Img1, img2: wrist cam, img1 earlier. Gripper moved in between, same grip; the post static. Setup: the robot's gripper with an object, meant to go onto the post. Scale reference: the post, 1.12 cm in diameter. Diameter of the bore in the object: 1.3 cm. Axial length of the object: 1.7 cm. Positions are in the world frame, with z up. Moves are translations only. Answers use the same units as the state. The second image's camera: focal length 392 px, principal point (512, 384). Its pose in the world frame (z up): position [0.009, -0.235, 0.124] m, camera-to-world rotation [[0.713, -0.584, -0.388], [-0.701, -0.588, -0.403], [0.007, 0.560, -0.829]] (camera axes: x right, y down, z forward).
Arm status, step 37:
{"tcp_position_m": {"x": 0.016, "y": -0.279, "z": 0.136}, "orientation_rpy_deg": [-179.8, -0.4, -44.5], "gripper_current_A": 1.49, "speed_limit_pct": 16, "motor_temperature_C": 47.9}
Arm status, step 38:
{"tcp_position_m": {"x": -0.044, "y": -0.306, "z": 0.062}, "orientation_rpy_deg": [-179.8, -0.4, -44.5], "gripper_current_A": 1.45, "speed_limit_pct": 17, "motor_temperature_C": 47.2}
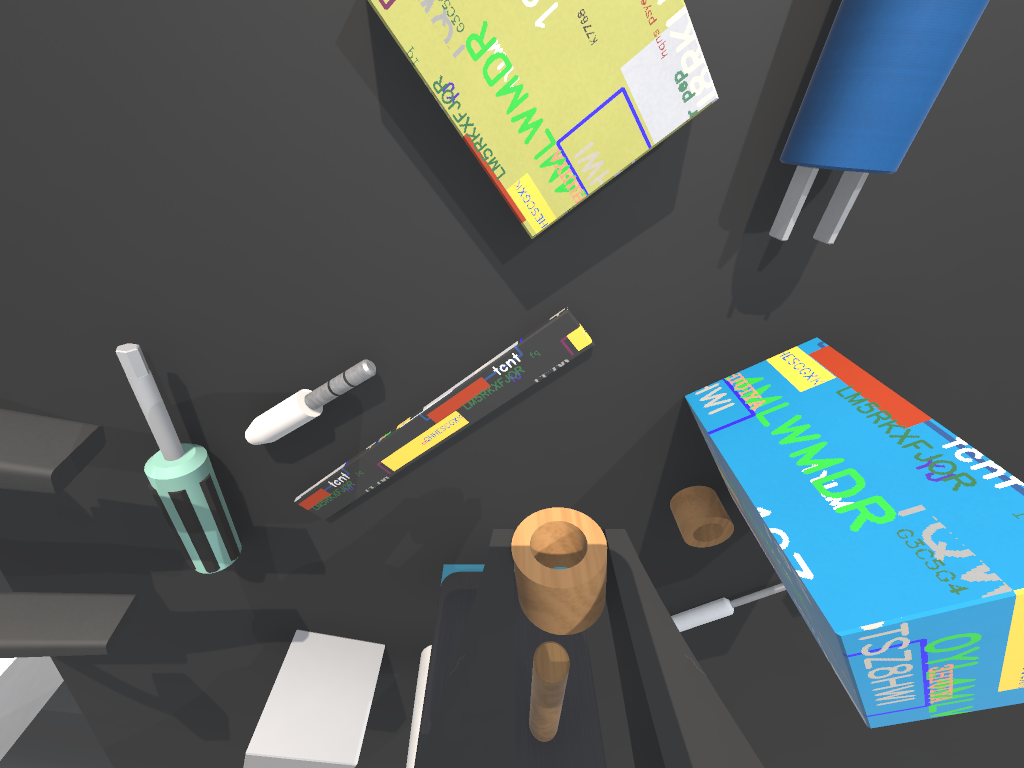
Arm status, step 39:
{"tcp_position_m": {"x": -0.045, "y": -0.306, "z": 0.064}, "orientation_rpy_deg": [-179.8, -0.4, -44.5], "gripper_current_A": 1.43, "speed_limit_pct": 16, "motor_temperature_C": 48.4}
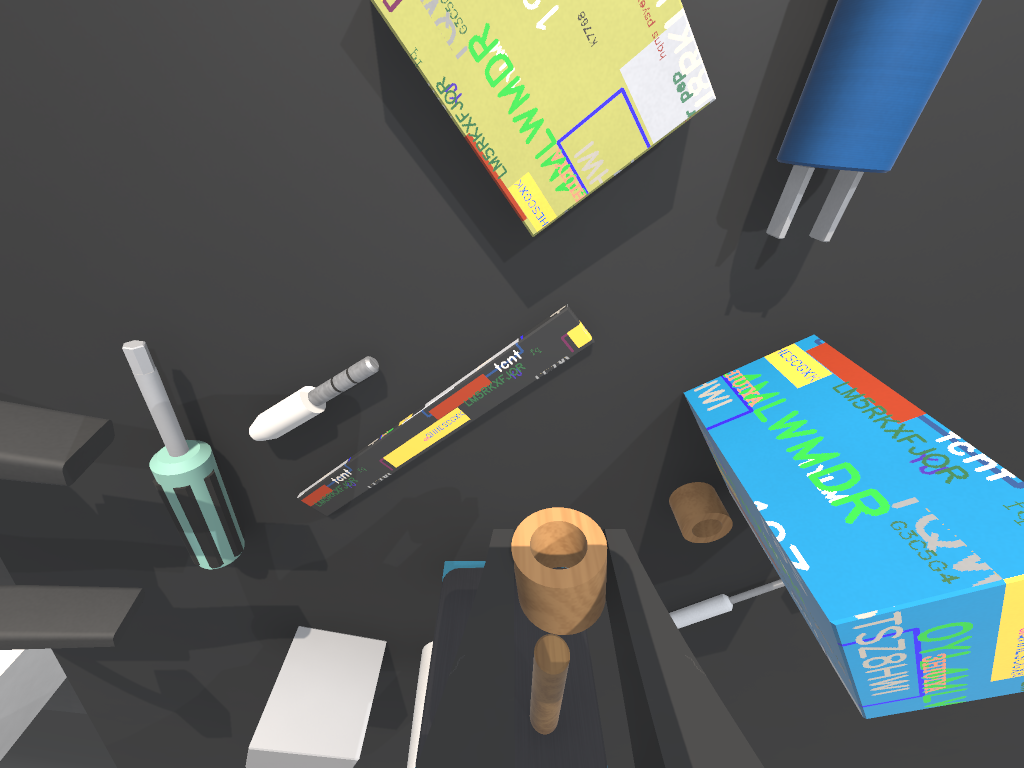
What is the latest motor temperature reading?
48.4 C

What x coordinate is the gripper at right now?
-0.045 m
